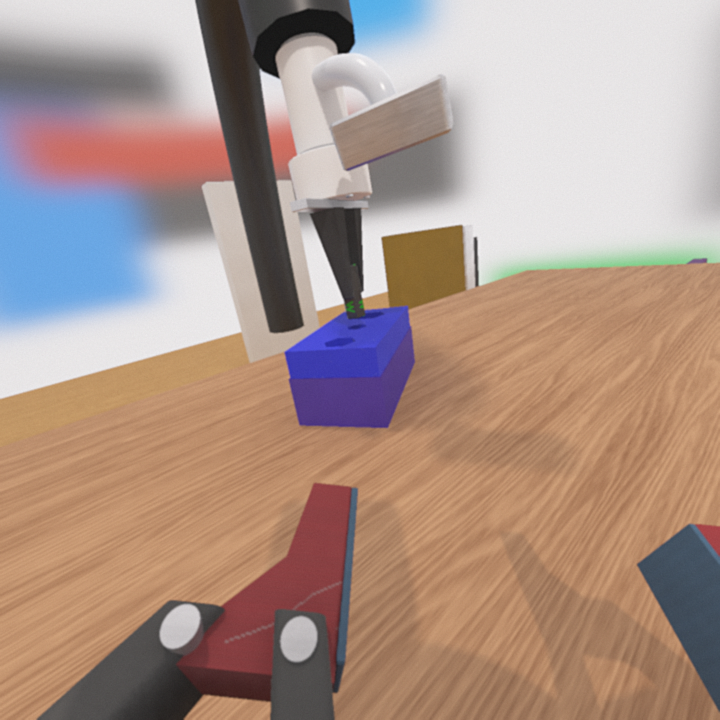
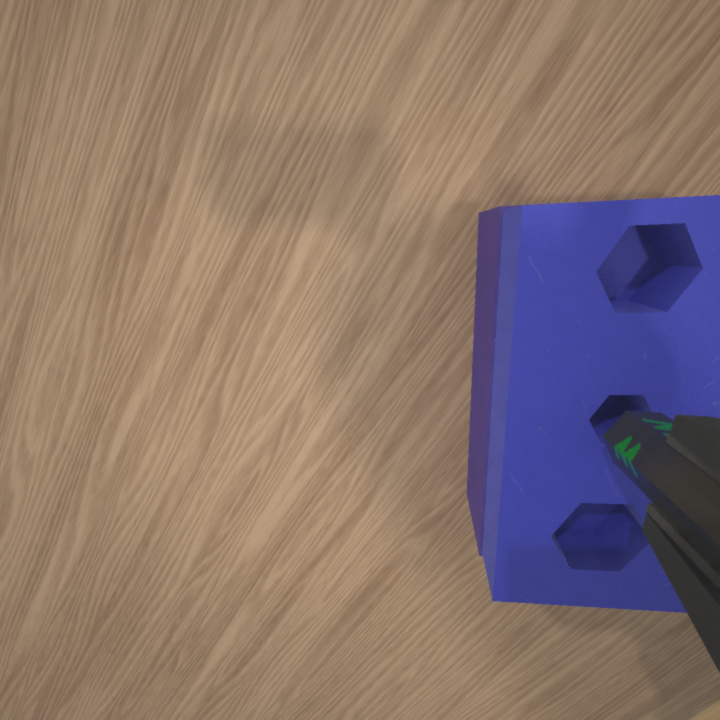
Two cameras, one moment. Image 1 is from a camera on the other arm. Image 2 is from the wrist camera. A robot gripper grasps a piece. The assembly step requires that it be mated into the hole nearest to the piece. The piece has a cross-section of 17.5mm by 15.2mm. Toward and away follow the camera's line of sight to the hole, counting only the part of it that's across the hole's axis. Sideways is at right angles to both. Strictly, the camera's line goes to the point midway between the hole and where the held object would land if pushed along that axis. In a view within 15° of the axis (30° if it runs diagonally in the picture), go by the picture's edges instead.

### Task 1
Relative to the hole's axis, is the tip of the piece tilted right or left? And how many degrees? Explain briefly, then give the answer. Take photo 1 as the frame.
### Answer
Tip at [356, 316]
10 mm back along its center line: [353, 305]
If it were straight, that would be at [354, 305]
The difference has a component of 0.5 px left
At about 1.21 px/mm, that's 0.5 / 1.21 = 0.4 mm
Its rear end leans asin(0.4 / 10) = 2° that way, so its tip points right
So: Right, 2 degrees

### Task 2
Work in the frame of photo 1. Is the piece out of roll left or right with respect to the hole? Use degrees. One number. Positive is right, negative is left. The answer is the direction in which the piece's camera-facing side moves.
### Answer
-4

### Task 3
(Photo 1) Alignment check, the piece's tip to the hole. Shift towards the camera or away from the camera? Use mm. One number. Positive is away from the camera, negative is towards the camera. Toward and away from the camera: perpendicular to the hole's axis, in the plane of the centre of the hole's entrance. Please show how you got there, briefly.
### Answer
Photo 1: tip at [356, 316], hole at [356, 327]
Photo 2: tip at [635, 436], hole at [621, 420]
Let g be the gap along the axis, d the offset away from photo 1's camera, and s the offset to the right in photo 1
s ≈ 0.9 mm
In photo 1 it looks 8.4 mm out along the axis: 0.97 g + 0.23 d = 8.4
In photo 2 it looks 5.0 mm out along the axis: 0.59 g + 0.71 d - 0.38 s = 5.0
Solving: g = 8.6 mm, d = 0.4 mm
So: -0.4
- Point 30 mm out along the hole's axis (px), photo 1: [351, 291]
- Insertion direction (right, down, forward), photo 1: [0.15, 0.93, 0.32]
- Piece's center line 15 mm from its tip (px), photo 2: [673, 467]
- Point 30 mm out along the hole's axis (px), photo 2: [693, 484]
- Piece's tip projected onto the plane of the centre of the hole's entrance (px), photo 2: [618, 421]
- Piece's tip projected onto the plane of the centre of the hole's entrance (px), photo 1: [357, 326]
